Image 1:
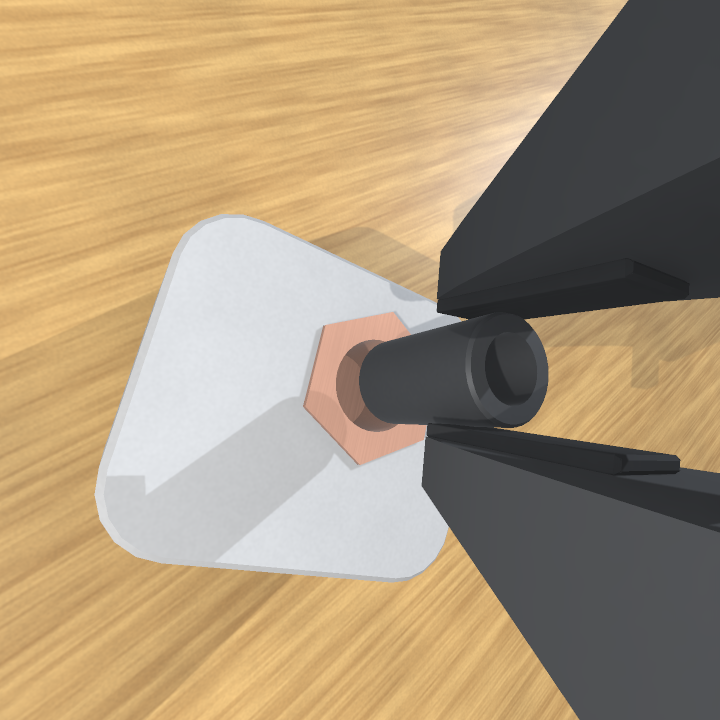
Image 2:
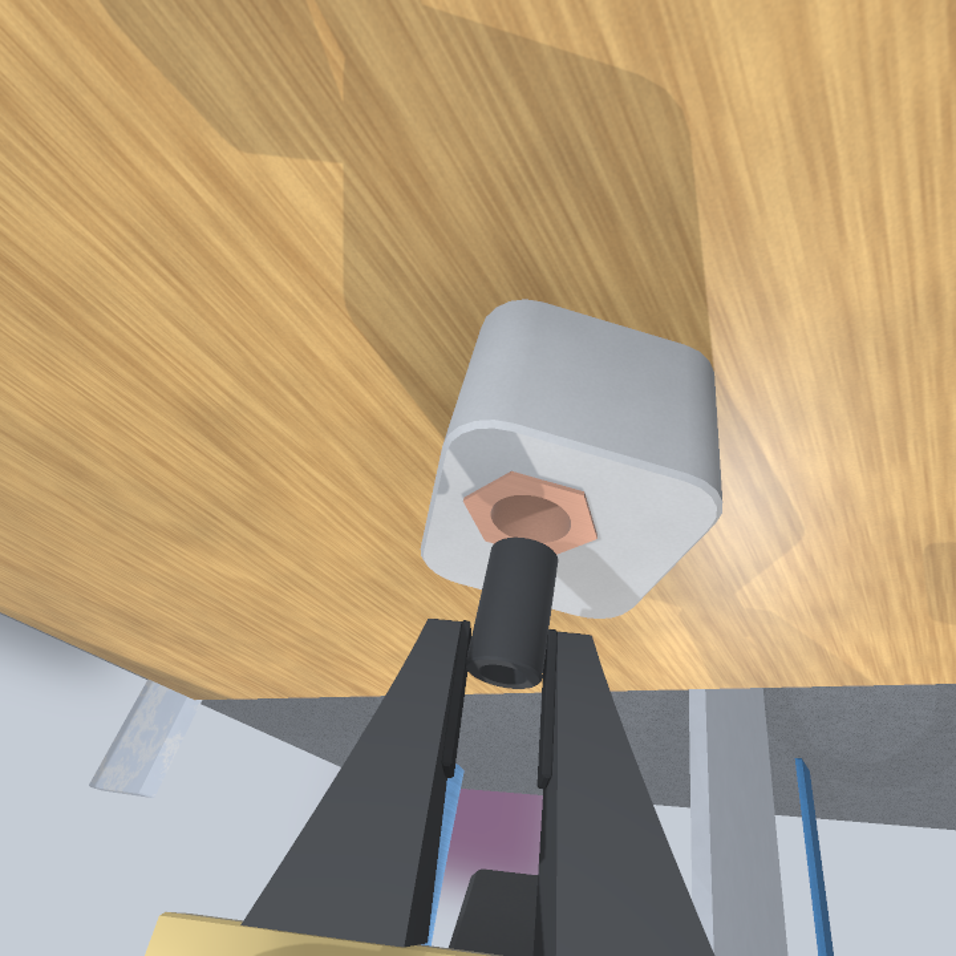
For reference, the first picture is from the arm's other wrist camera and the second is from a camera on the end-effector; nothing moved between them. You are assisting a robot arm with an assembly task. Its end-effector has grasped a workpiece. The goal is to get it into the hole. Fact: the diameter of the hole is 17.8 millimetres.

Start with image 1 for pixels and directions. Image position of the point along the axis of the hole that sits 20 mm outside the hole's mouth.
[445, 377]
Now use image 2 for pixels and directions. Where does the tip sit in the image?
[524, 556]
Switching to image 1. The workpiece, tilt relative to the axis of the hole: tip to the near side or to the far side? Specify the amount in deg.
0.1 deg to the far side
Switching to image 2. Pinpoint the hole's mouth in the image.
[530, 520]
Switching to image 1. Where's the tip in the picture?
[395, 382]
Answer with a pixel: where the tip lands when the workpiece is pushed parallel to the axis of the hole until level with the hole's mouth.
[370, 384]
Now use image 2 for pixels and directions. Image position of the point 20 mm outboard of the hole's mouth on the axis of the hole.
[515, 601]
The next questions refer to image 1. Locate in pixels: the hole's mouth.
[377, 385]
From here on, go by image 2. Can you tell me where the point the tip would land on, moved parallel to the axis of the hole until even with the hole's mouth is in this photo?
[530, 524]
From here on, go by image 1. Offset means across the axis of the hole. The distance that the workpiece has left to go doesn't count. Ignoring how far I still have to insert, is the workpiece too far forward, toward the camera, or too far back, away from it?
It's too far forward.
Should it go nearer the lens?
No
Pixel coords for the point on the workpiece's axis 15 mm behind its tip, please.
[452, 375]
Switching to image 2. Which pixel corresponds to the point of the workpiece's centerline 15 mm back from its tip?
[512, 620]
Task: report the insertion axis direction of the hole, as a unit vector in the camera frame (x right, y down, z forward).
[0.19, -0.78, 0.60]
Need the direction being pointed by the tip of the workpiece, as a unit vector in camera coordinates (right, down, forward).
[0.19, -0.78, 0.60]
